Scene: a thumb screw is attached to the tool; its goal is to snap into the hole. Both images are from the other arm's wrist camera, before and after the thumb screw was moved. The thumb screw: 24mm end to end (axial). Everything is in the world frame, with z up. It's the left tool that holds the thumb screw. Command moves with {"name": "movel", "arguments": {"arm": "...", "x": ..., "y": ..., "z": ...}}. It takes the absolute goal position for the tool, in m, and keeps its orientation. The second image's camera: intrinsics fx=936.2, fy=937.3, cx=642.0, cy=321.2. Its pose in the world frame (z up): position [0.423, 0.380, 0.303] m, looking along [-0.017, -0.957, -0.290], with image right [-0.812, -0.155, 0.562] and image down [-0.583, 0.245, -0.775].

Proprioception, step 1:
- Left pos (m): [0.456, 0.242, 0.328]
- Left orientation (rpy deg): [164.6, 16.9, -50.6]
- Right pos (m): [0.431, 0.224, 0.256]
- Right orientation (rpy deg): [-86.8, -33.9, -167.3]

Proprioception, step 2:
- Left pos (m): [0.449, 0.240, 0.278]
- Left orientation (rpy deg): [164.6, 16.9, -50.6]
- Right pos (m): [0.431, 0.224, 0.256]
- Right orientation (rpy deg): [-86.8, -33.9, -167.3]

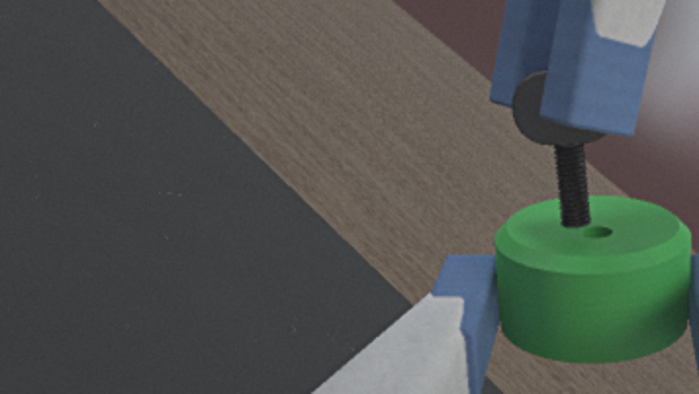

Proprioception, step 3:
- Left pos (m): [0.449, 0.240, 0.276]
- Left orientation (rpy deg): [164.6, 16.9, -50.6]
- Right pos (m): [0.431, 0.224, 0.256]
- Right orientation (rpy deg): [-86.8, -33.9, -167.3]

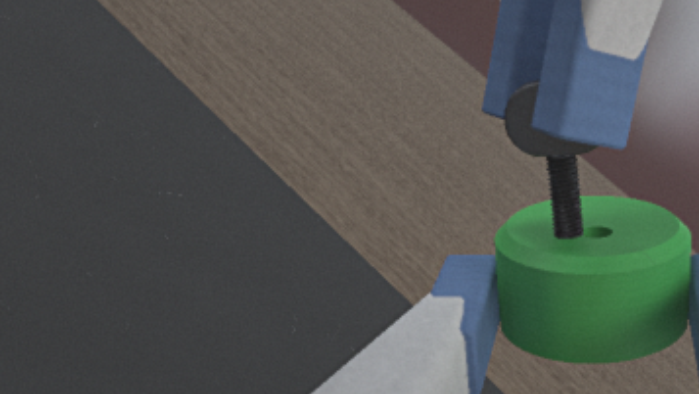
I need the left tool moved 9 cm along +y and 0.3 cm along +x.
{"name": "movel", "arguments": {"arm": "left", "x": 0.452, "y": 0.330, "z": 0.276}}

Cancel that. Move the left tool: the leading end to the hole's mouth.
{"name": "movel", "arguments": {"arm": "left", "x": 0.446, "y": 0.236, "z": 0.278}}

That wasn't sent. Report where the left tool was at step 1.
[0.456, 0.242, 0.328]
